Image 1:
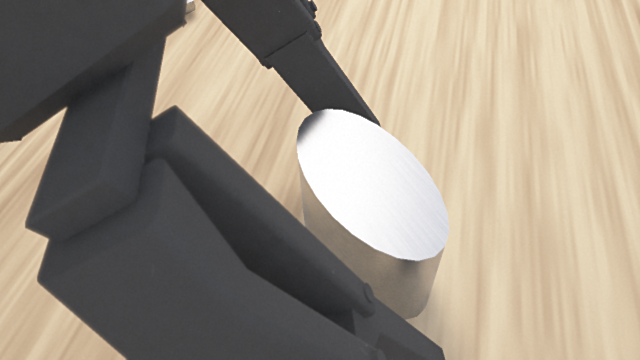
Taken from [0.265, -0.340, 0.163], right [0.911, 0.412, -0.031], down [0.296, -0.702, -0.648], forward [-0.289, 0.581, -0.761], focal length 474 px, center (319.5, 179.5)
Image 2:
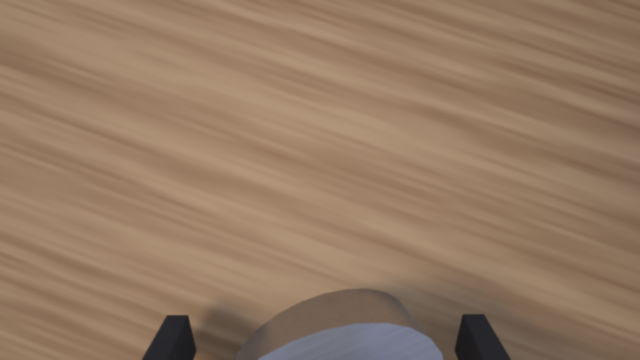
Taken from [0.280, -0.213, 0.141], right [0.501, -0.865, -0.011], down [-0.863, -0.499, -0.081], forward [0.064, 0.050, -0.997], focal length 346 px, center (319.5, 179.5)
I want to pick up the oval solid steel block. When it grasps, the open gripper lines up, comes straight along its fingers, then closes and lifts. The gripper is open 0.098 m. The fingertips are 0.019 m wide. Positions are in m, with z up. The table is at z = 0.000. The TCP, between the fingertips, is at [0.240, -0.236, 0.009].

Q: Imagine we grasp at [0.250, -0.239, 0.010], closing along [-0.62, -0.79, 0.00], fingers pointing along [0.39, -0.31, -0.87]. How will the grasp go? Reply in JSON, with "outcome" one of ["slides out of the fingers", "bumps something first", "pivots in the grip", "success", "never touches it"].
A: {"outcome": "success"}
